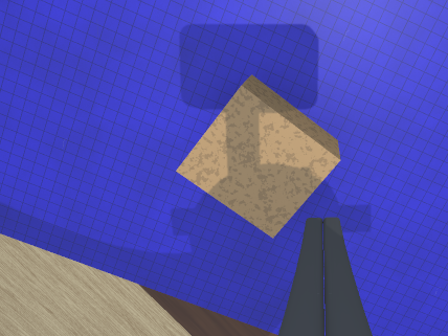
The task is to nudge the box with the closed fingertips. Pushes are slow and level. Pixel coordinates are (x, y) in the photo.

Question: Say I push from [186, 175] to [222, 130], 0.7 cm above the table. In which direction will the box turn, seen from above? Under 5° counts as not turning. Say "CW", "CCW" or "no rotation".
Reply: CW
